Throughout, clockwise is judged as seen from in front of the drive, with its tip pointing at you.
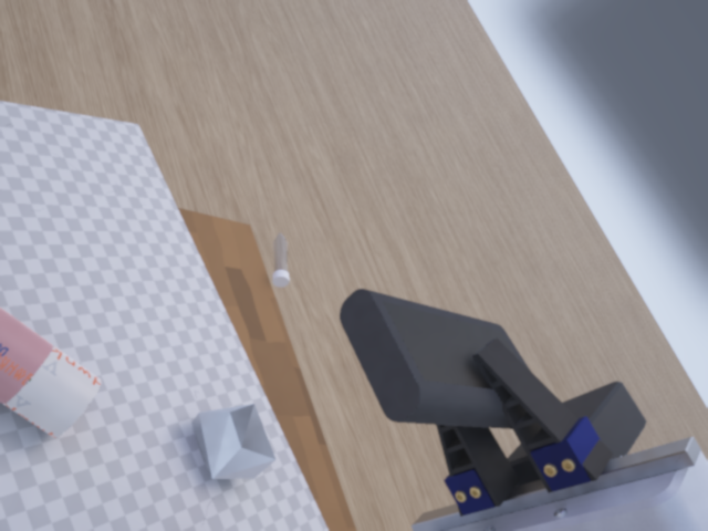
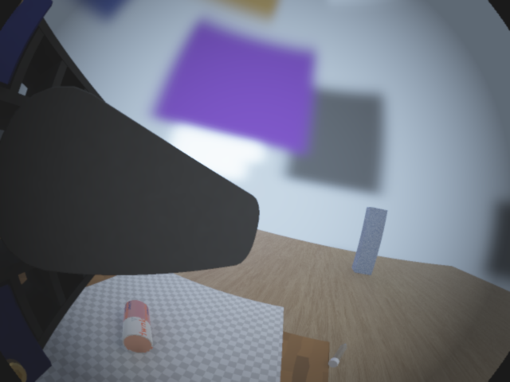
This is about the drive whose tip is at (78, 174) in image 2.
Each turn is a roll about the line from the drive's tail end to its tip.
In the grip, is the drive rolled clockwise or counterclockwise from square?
Counterclockwise

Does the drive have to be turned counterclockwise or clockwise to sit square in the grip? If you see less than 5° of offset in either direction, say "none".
Clockwise
